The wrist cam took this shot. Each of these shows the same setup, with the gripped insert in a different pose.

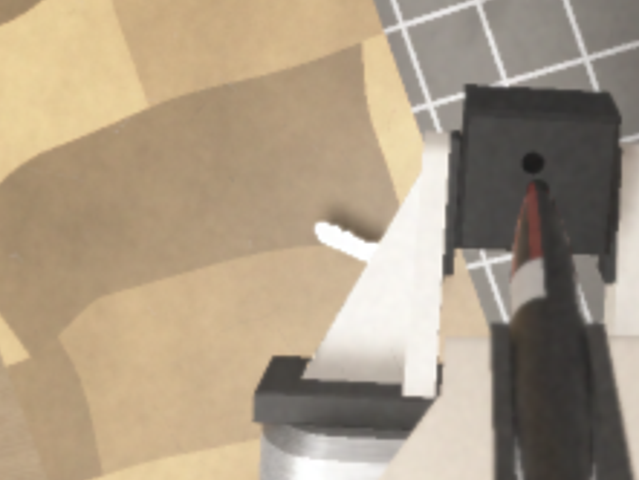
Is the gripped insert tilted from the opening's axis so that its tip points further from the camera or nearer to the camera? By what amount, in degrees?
further, 2°
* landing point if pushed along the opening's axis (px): (530, 147)

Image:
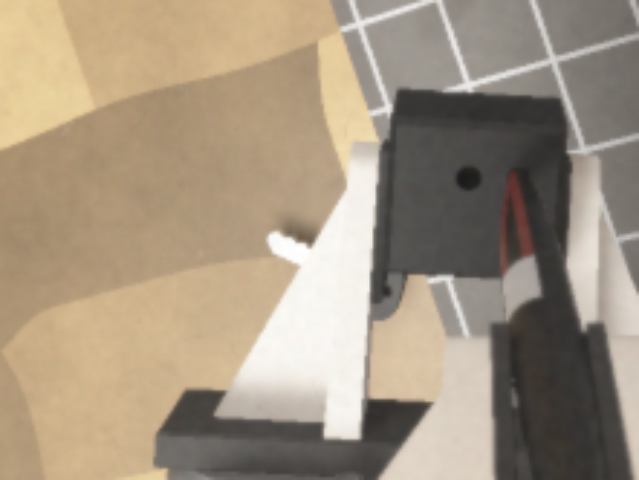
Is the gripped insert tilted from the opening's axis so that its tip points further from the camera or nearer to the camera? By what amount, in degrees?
nearer, 1°
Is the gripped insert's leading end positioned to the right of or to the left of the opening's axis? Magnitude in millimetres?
right, 7.7 mm
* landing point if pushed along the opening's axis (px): (517, 176)

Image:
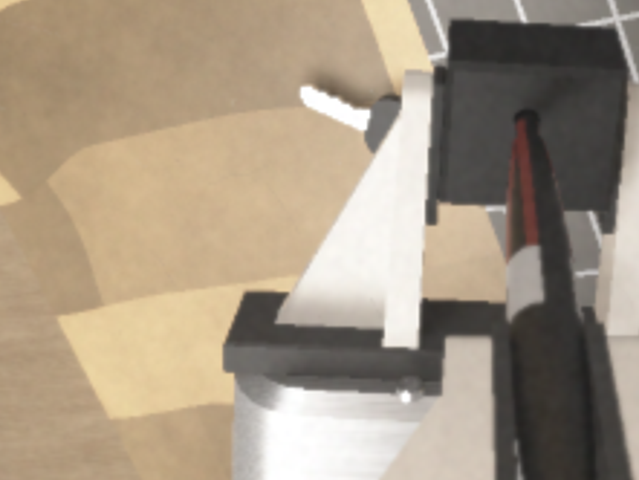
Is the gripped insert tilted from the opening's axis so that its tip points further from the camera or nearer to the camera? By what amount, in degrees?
0°
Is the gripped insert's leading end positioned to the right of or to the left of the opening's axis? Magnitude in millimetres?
0.0 mm
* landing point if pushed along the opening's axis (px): (526, 119)

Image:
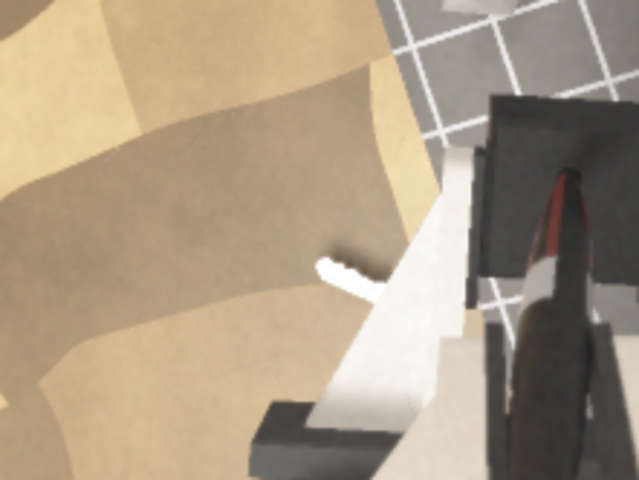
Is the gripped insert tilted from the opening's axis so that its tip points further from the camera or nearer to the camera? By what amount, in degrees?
nearer, 1°
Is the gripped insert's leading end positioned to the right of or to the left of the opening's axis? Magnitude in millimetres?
left, 0.1 mm
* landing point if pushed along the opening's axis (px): (568, 179)

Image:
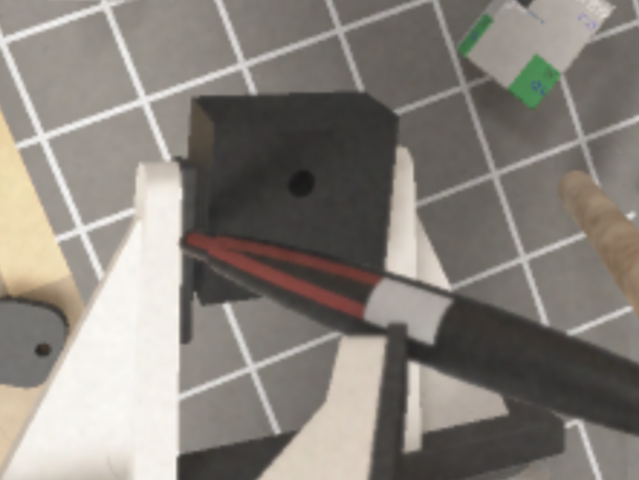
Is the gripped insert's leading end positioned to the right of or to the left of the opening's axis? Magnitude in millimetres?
left, 16.6 mm
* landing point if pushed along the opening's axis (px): (186, 236)

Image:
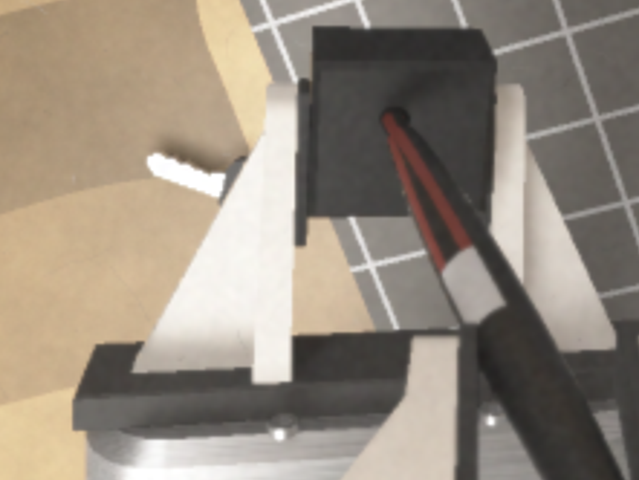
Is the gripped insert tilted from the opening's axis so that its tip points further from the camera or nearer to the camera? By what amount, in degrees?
nearer, 12°
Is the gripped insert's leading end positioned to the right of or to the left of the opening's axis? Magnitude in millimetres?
left, 0.9 mm
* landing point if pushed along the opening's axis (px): (388, 109)

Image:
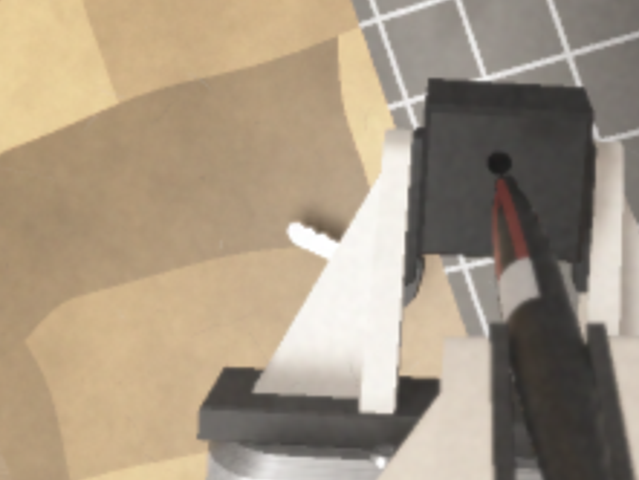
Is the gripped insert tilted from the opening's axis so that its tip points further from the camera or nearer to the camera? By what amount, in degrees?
0°
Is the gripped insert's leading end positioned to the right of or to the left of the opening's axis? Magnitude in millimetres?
right, 0.7 mm
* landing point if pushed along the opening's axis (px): (504, 167)

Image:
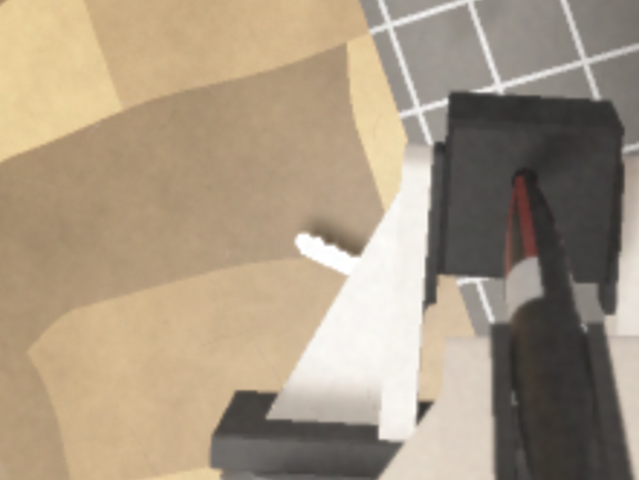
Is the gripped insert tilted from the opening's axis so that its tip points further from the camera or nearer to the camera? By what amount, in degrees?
0°
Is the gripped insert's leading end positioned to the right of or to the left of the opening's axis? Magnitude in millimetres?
0.0 mm
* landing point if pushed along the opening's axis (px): (525, 180)
